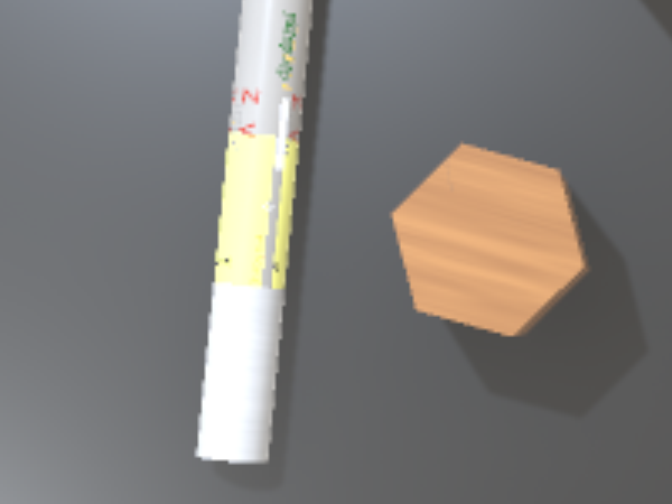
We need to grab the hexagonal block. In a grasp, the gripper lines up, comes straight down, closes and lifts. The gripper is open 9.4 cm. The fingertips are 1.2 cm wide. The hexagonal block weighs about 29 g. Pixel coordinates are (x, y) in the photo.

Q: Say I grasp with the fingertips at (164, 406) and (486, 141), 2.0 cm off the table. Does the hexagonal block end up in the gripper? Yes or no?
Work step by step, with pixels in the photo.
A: Way in: clear.
The fingers overlap it by 2.0 cm from their tips.
They only catch its edge, so the first finger pushes it aside.
Answer: No
